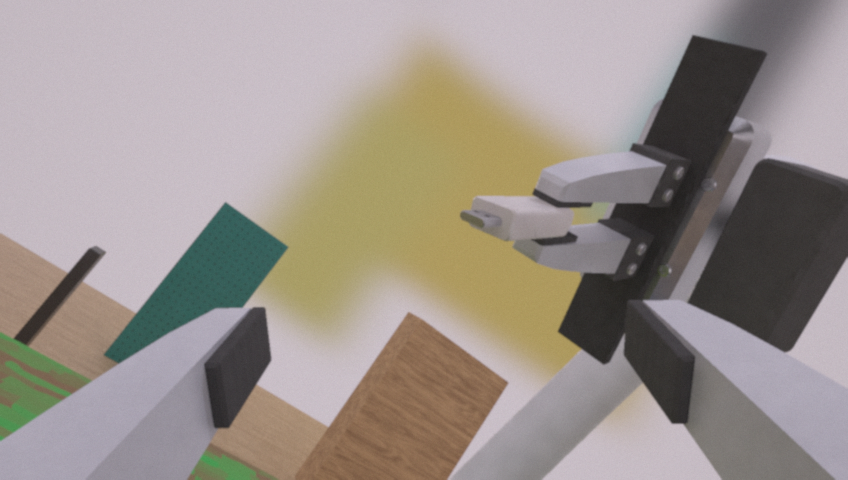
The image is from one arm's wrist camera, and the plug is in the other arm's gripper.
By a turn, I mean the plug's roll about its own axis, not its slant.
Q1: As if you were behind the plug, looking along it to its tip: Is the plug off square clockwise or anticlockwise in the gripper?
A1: Clockwise

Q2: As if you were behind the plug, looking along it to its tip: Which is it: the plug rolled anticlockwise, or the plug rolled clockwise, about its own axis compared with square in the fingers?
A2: Clockwise

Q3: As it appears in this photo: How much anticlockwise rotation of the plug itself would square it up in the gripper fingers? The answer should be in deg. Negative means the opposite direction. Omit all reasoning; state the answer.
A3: -8
